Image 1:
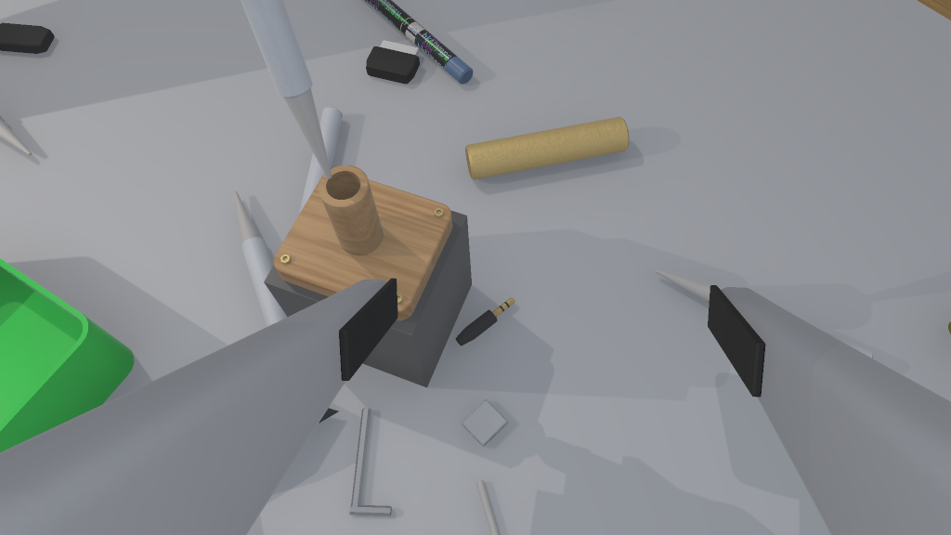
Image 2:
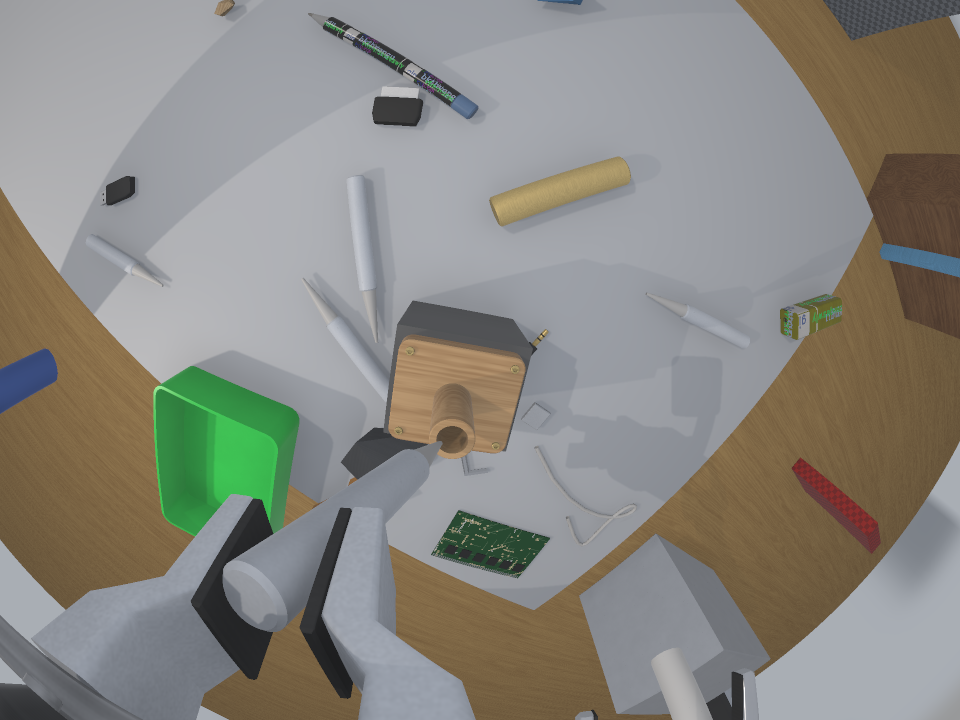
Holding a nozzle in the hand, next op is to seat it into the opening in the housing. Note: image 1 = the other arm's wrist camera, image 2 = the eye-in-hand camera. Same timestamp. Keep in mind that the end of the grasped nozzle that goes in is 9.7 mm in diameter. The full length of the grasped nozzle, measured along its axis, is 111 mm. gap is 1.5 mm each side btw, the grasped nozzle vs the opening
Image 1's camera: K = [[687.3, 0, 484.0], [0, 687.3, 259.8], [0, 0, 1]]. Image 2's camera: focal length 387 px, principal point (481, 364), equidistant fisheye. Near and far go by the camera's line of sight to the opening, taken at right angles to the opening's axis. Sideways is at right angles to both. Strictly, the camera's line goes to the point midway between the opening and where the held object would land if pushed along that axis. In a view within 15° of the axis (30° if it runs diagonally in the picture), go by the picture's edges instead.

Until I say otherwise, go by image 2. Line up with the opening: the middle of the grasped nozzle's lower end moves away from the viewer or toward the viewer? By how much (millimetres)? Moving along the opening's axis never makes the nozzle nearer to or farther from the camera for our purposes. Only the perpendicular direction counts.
away, 0.3 mm

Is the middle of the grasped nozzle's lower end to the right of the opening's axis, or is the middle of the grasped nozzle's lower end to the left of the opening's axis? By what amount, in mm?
left, 4.8 mm

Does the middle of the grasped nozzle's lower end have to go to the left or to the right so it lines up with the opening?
right

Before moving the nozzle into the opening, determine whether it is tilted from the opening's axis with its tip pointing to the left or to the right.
right

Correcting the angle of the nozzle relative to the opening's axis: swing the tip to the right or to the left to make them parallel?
left

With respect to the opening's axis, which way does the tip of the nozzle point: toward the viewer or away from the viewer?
away

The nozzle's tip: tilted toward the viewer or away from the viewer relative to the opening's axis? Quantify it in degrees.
away, 18 degrees
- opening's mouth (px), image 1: (343, 185)
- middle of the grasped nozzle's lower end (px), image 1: (329, 177)
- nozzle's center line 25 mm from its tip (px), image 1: (306, 118)
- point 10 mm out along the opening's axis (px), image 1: (337, 169)
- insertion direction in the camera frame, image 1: [0.01, 0.46, 0.89]
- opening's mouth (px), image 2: (452, 440)
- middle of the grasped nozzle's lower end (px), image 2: (440, 443)
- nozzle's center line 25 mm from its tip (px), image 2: (421, 458)
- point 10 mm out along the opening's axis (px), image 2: (452, 453)
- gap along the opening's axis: 3.3 mm
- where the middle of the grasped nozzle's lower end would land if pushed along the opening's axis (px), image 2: (440, 439)
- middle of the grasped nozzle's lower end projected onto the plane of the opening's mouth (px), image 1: (331, 182)
